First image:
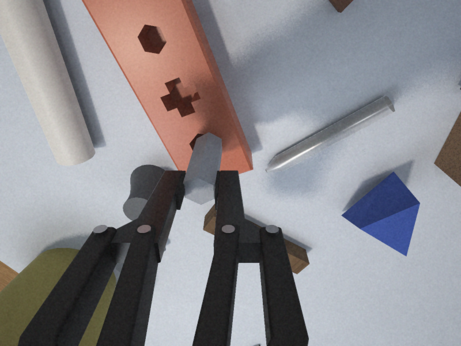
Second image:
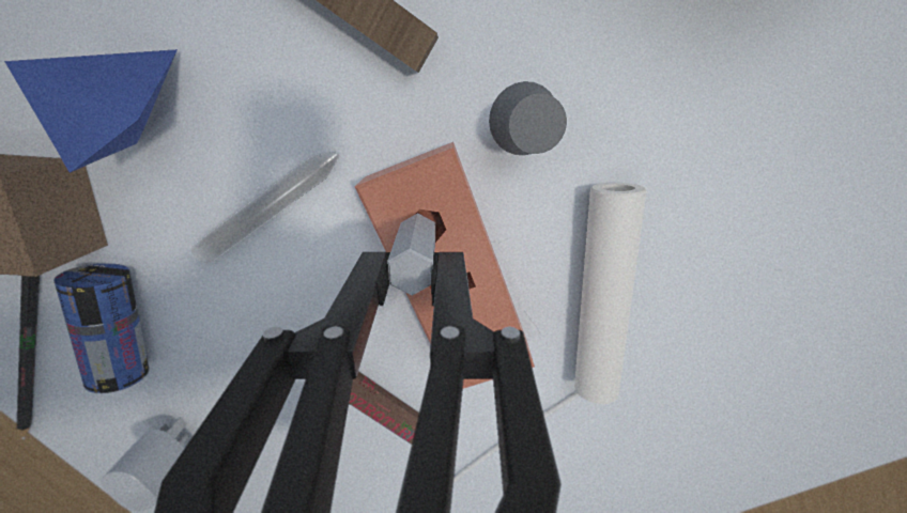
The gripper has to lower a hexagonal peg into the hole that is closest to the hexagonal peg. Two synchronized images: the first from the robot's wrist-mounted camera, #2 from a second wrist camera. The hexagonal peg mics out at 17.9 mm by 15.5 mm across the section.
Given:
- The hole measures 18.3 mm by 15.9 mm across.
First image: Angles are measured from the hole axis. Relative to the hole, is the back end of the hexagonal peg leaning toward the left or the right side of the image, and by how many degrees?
Toward the left side, 2 degrees
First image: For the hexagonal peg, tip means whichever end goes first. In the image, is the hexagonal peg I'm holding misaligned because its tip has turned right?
Yes
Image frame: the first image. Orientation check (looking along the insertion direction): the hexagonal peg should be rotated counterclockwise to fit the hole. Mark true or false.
True
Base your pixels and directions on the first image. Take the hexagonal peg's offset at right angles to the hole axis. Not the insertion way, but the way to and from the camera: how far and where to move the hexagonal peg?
2.5 mm farther from the camera
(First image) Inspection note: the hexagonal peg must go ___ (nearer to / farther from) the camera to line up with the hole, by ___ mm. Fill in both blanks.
Farther from, 2.5 mm
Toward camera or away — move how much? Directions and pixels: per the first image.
2.5 mm away from the camera.
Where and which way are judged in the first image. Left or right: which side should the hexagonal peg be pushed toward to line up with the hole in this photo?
left
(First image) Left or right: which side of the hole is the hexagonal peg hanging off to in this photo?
right
